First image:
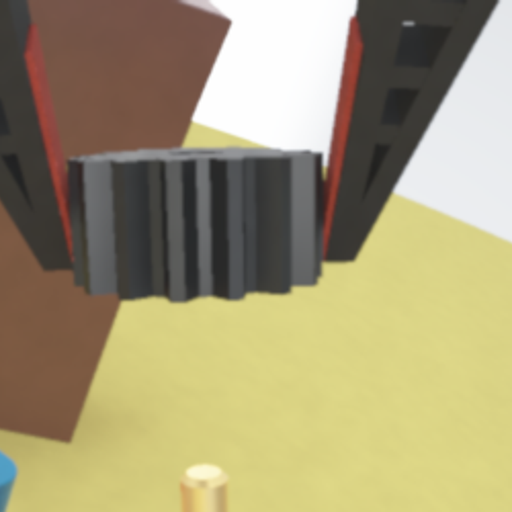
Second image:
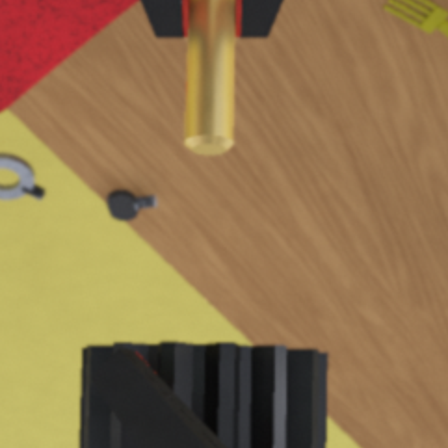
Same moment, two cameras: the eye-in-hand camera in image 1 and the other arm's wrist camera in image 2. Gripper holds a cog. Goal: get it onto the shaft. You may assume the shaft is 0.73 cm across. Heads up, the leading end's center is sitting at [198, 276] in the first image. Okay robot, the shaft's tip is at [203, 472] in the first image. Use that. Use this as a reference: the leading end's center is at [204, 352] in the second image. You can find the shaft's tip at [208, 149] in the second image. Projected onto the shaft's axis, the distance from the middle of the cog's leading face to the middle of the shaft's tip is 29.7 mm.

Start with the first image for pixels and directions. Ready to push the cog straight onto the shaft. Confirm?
Yes. It's lined up and straight, so slide it straight on.
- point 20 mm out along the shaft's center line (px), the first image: [200, 343]
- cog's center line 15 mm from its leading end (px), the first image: [195, 170]
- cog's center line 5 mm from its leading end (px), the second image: [204, 387]
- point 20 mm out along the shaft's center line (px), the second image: [206, 283]
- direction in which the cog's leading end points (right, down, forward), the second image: [0.02, -0.99, 0.15]
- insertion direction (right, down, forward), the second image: [0.02, -0.99, 0.15]
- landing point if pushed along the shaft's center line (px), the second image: [209, 149]
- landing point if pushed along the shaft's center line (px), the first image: [203, 472]
